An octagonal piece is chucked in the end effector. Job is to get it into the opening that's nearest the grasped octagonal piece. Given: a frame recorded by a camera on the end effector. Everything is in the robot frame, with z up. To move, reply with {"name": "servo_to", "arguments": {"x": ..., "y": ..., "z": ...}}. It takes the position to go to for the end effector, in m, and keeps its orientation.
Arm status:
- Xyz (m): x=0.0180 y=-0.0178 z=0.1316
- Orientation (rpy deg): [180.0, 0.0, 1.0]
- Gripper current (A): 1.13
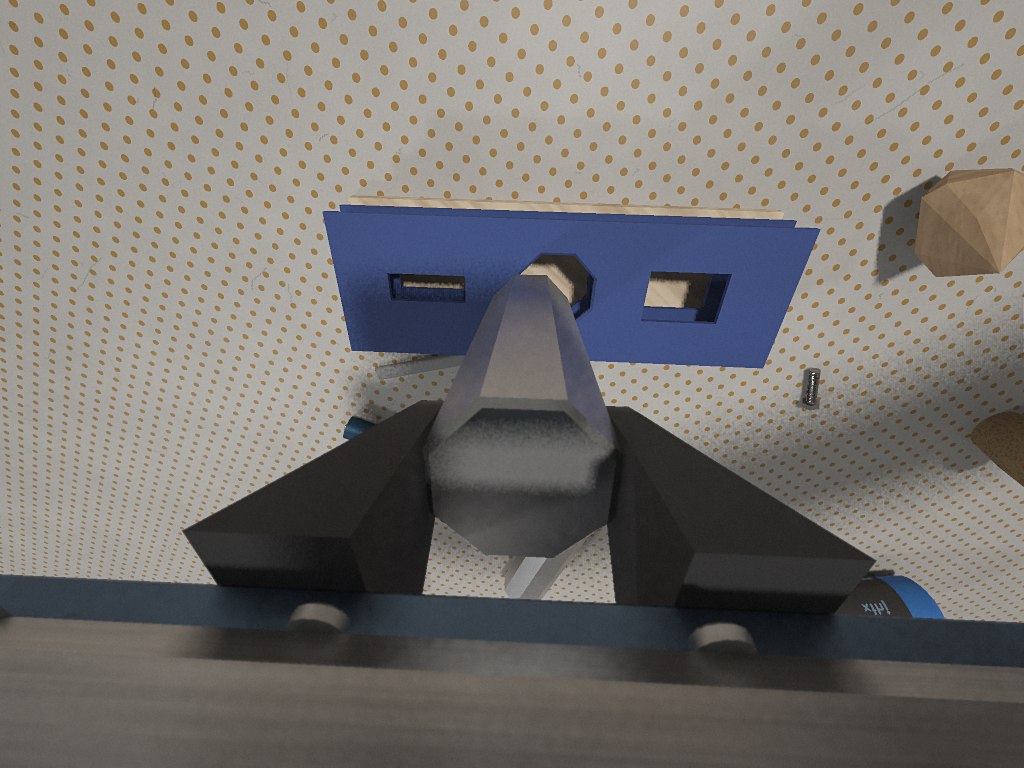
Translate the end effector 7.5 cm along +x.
{"name": "servo_to", "arguments": {"x": 0.0930, "y": -0.0178, "z": 0.1316}}
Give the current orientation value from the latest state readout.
[180.0, 0.0, 1.0]
